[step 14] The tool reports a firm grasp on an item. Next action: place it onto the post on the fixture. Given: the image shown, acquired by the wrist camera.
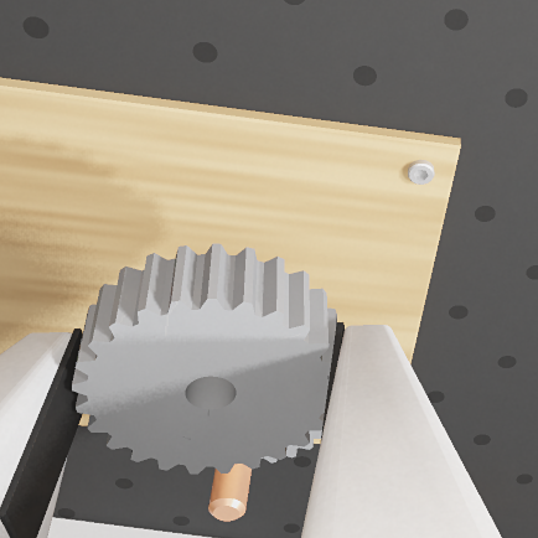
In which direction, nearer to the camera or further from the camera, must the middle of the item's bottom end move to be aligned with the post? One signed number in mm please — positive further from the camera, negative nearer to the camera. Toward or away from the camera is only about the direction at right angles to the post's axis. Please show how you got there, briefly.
Leading end at (215, 336), post at (226, 513)
Gap along the axis ≈ 2.9 mm
Pushed straight on, it lands at (218, 321)
Its miss has a component of 189.0 px nearer to the camera
Scale that way ≈ 4.35 px/mm
Offset = 189.0 / 4.35 = 43.4 mm
Final answer: +43.4

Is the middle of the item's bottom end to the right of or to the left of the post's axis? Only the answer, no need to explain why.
left

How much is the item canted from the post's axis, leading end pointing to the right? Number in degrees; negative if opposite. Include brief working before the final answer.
Leading end at (215, 336)
10 mm back along its center line: (210, 394)
If it were straight, that would be at (203, 395)
The difference has a component of 7.1 px to the right
At about 8.22 px/mm, that's 7.1 / 8.22 = 0.9 mm
Its tail end leans asin(0.9 / 10) = 5° that way, so its leading end points to the left
Final answer: -5
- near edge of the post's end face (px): (227, 505)
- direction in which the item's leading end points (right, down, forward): [-0.15, -0.61, 0.78]
